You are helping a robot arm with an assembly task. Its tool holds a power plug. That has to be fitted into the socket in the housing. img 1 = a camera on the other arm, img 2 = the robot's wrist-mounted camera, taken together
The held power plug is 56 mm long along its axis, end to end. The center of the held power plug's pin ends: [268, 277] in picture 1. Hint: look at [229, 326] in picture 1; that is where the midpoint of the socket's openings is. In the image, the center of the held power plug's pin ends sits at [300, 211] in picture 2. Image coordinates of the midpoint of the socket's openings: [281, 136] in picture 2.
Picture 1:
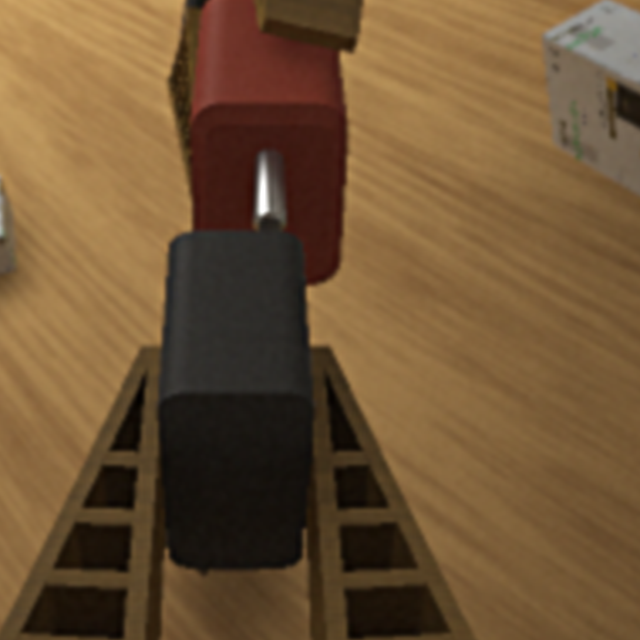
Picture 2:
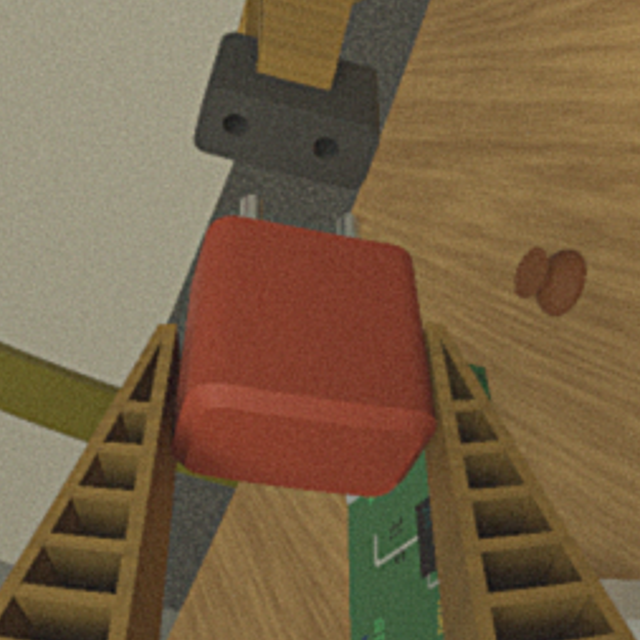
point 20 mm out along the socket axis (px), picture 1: [230, 224]
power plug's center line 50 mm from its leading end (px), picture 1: [267, 92]
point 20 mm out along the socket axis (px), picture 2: [272, 196]
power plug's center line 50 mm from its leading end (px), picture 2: [301, 423]
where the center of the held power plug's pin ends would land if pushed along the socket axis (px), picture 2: [304, 164]
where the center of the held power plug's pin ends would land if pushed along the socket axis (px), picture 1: [271, 358]

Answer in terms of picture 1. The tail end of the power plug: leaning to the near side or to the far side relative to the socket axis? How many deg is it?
far side, 4°

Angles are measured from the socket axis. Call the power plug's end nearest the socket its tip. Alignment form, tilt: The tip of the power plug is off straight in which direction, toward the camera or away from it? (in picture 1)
The tip is off straight by 4° toward the camera.

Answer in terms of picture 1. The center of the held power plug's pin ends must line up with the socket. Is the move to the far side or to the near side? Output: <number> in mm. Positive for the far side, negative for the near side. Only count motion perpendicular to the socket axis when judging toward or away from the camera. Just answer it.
-6.5

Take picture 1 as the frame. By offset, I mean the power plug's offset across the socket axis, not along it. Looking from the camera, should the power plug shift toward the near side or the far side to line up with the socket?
Near side

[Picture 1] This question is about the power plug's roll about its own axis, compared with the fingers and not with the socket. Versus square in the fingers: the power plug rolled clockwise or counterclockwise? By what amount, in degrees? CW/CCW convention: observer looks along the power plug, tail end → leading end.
clockwise, 15°

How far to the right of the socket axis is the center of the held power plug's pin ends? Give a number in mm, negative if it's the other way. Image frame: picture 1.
5.3
